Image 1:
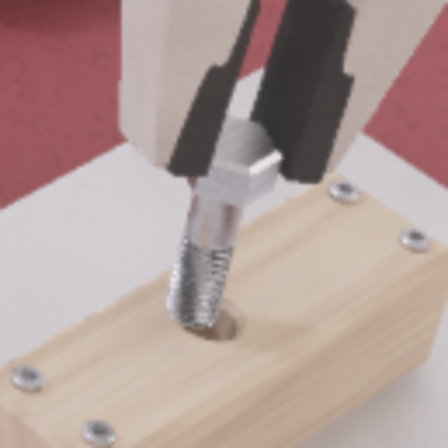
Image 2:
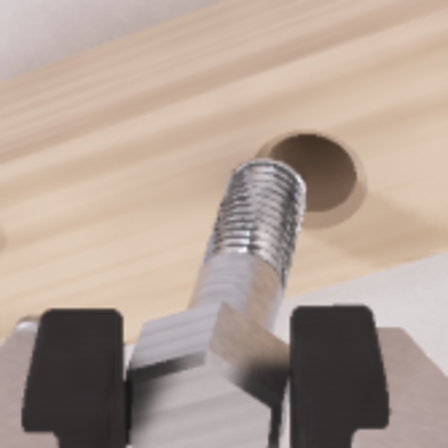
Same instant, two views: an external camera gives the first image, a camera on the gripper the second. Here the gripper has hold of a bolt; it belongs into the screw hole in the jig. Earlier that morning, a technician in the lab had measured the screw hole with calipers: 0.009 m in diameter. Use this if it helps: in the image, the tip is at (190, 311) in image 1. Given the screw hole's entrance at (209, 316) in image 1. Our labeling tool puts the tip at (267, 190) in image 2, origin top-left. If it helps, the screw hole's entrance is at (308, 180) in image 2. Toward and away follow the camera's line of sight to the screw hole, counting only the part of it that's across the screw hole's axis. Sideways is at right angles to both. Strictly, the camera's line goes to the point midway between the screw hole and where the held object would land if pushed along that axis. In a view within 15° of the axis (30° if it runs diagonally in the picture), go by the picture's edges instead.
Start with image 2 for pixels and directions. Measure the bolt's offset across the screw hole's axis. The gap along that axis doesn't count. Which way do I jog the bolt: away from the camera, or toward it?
toward
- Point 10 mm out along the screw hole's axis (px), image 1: (223, 265)
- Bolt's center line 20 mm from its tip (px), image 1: (216, 210)
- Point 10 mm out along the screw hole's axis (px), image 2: (296, 240)
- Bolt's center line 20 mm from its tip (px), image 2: (230, 319)
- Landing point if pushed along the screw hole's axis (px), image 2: (270, 180)
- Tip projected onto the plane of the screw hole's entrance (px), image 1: (188, 320)
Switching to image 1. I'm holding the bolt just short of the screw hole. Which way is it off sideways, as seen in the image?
Left.
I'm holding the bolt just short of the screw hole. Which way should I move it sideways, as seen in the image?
Right.
